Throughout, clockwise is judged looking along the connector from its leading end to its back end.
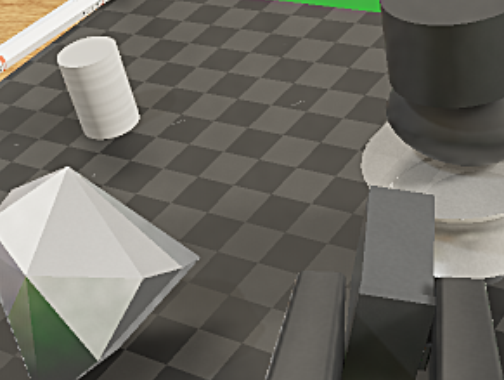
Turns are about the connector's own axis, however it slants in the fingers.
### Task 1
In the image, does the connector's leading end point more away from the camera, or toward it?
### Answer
away
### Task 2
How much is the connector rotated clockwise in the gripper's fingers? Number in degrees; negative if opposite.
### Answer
-8
